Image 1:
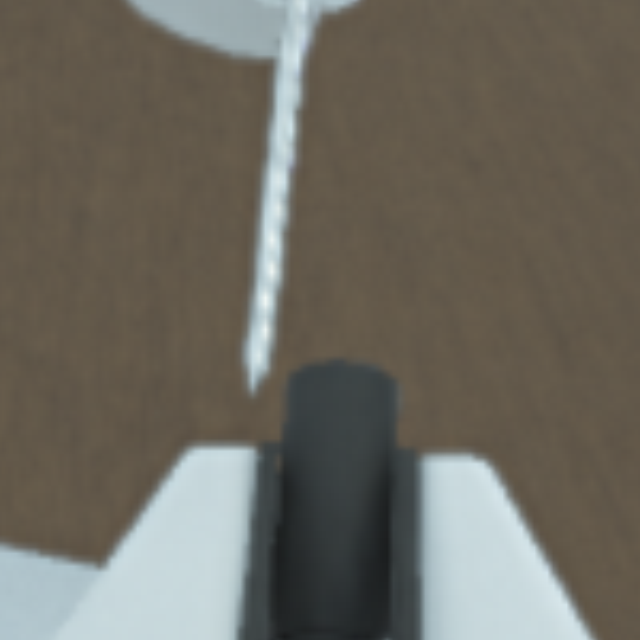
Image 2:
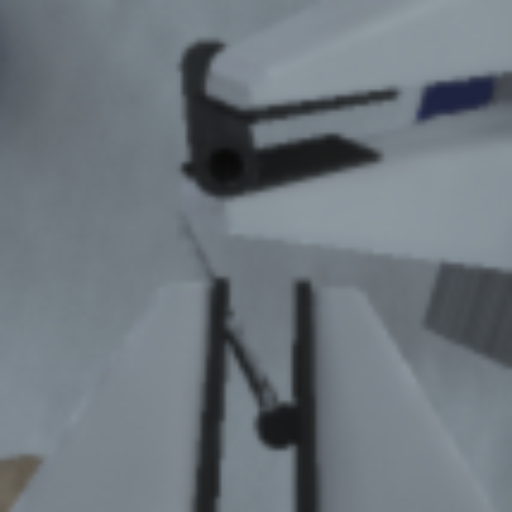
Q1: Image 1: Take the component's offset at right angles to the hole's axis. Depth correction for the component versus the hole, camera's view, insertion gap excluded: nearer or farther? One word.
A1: nearer
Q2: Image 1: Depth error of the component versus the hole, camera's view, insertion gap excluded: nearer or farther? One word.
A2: farther
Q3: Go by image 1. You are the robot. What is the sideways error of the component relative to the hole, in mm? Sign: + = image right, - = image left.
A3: -7 mm
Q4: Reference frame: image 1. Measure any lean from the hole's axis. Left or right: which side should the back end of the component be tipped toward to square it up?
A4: Left
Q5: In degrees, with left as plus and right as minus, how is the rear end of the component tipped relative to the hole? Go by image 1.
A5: -2.0°
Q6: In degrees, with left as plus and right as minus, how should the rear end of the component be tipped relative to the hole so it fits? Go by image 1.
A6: +2.0°
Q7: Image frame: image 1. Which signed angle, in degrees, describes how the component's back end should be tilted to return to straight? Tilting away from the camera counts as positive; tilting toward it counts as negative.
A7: +7.6°
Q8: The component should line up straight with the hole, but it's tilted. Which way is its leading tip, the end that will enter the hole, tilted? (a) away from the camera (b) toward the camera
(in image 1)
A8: a
